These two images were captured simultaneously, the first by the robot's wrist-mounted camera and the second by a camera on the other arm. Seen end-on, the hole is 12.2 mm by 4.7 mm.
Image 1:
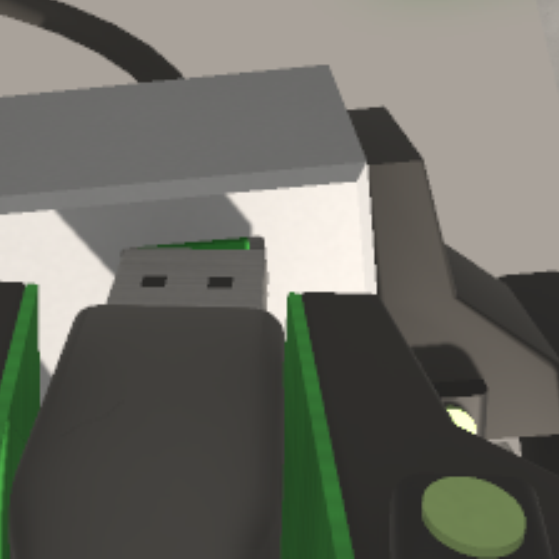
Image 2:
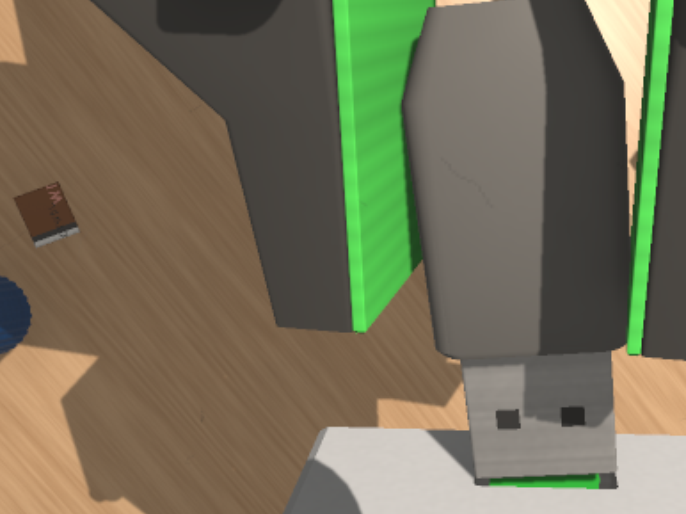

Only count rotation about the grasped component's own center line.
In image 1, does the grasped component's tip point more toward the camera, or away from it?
away

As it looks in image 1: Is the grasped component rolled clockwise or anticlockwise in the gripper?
anticlockwise

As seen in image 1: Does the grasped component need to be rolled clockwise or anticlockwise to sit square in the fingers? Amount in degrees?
clockwise, 4.7 degrees

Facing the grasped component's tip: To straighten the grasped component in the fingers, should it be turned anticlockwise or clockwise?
anticlockwise

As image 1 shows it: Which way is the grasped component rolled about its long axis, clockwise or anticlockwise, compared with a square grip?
anticlockwise
